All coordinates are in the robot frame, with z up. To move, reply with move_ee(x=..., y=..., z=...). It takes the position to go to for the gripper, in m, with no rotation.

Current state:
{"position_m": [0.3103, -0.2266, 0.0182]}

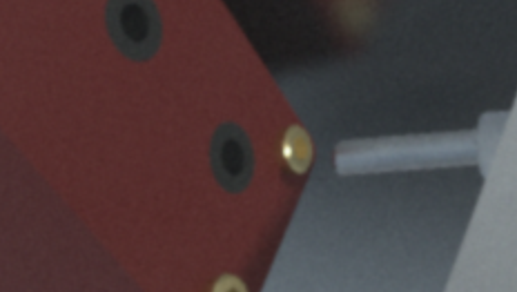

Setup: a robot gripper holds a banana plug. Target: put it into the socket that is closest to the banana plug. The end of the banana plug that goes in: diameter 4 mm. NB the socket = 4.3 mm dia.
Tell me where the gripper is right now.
[0.3103, -0.2266, 0.0182]
